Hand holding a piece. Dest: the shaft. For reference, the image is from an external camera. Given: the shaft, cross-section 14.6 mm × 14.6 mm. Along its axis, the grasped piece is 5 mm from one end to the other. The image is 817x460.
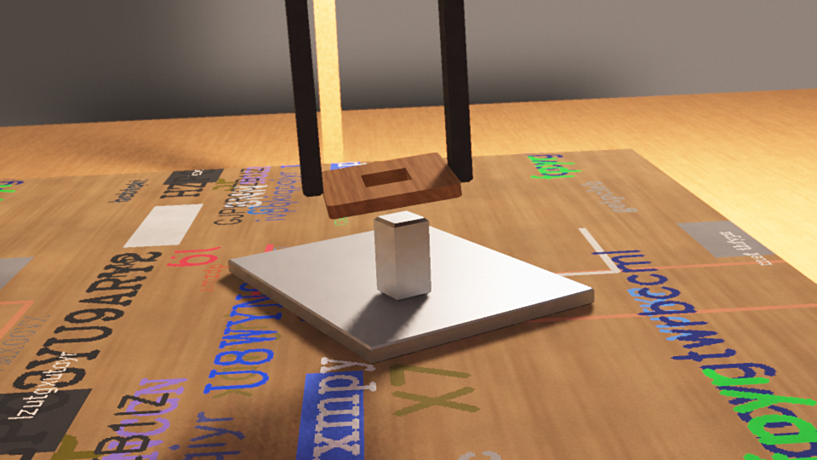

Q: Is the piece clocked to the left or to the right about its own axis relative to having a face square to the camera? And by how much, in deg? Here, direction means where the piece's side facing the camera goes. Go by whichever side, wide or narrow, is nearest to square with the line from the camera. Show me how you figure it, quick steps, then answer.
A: Across its bottom, its midline runs from (324, 201) to (450, 179)
Square to the camera, that would run from (324, 199) to (451, 181)
So it's rolled about 5° to the right
Answer: Right, 5 degrees
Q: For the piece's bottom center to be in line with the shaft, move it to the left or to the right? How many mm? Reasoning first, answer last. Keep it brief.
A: Bottom at (387, 190), shaft at (400, 217)
Gap along the axis ≈ 11.1 mm
Pushed straight on, it lands at (389, 220)
Its miss has a component of 11.7 px to the left
Scale that way ≈ 2.81 px/mm
Offset = 11.7 / 2.81 = 4.2 mm
Answer: Right, 4.2 mm
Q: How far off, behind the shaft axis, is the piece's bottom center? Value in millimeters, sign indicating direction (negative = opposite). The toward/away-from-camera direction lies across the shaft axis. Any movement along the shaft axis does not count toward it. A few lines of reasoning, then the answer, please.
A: Bottom at (387, 190), shaft at (400, 217)
Gap along the axis ≈ 11.1 mm
Pushed straight on, it lands at (389, 220)
Its miss has a component of 3.4 px toward the viewer
Scale that way ≈ 0.73 px/mm
Offset = 3.4 / 0.73 = 4.7 mm
Answer: -4.7
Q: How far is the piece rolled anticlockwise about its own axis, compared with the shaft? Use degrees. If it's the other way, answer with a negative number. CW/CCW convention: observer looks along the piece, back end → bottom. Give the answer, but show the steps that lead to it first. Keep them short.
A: Across its bottom, its midline runs from (324, 201) to (450, 179)
Matched to the shaft, that would run from (331, 207) to (441, 174)
So it's rolled about 23° clockwise
Answer: -23
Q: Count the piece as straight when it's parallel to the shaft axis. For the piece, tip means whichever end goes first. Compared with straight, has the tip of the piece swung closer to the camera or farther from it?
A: farther
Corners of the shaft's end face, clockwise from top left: (377, 216), (406, 210), (424, 217), (395, 223)
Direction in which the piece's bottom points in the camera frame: [0.13, 0.94, 0.33]
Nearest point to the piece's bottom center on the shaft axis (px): (399, 186)
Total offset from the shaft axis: 6.2 mm
